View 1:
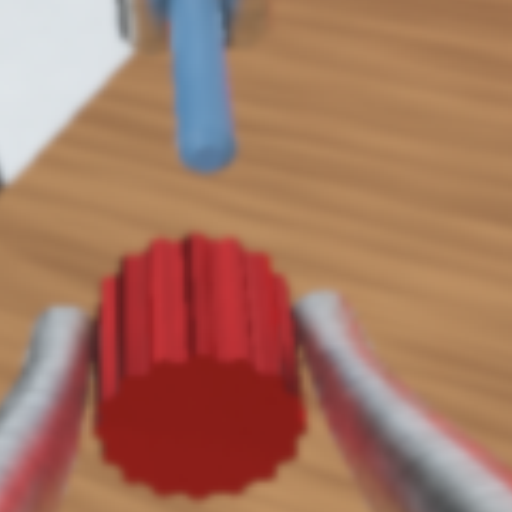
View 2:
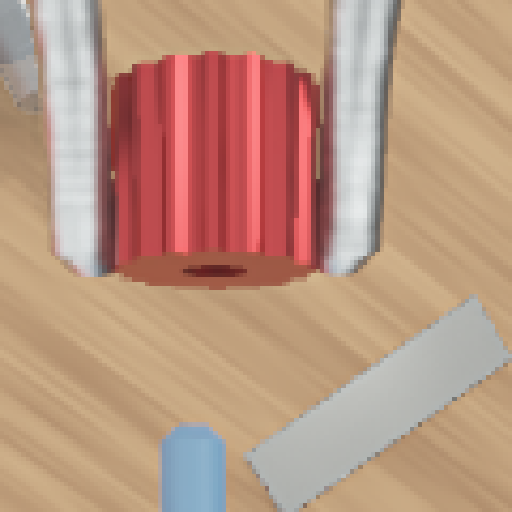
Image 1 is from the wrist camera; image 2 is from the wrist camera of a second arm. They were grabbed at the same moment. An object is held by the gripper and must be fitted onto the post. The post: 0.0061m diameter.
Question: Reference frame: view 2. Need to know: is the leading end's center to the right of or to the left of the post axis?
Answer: Right
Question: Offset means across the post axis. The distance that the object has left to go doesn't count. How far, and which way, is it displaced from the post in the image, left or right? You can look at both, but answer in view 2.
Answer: 2.4 mm right
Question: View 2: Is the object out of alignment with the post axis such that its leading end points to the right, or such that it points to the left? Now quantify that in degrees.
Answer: 0.7° left
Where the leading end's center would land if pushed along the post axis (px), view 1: (187, 214)
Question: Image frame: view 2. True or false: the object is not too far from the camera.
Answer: False
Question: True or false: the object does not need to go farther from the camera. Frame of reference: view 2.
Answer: True
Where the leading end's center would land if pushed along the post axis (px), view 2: (217, 432)
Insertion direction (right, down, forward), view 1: [-0.06, -0.69, 0.73]
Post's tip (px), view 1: (208, 158)
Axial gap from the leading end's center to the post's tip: 15.1 mm
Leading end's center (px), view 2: (215, 271)
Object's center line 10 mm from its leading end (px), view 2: (215, 161)
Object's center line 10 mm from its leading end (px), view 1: (198, 379)
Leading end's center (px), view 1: (194, 308)
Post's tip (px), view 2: (192, 426)
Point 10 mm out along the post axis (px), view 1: (214, 218)
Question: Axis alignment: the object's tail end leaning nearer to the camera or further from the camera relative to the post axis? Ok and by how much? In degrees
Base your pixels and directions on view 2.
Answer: 0.0°
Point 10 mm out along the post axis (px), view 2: (190, 314)
